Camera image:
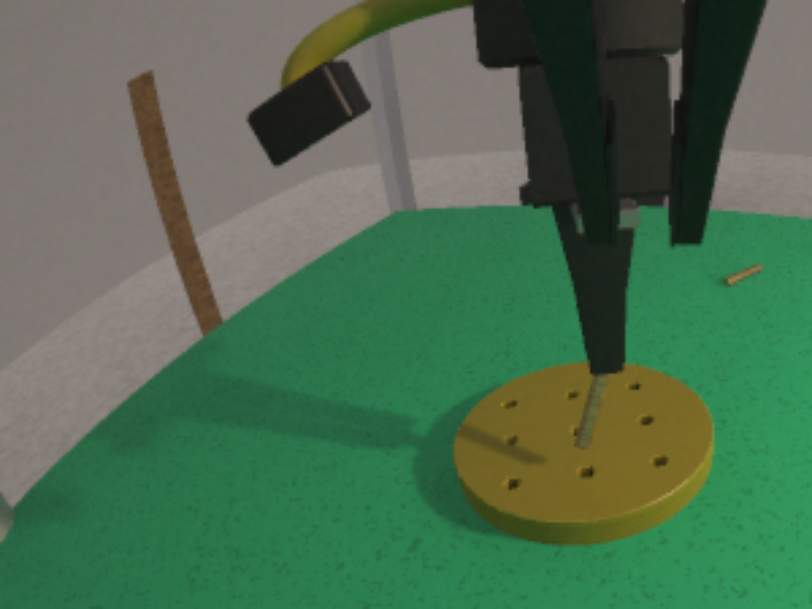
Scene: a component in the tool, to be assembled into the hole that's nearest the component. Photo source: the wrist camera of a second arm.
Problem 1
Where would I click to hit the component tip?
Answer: [581, 446]
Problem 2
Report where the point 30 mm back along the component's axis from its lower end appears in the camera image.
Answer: [599, 383]
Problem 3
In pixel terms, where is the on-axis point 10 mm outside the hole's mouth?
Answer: [583, 454]
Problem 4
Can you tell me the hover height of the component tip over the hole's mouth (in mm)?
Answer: 13 mm
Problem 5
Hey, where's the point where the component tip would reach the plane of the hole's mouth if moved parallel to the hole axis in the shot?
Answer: [584, 468]
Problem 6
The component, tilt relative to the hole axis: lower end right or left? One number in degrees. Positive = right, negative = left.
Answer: -21
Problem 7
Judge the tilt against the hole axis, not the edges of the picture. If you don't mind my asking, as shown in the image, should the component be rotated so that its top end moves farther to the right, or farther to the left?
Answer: Its top end should move 21° farther to the left.
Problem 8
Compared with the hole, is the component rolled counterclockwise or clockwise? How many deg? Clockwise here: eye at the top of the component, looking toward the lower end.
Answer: Can't tell exactly from this view: probably between 46° clockwise and 15° counterclockwise. I'd look again from closer, or from another side.
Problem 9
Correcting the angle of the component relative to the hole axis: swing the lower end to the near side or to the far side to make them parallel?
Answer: far side
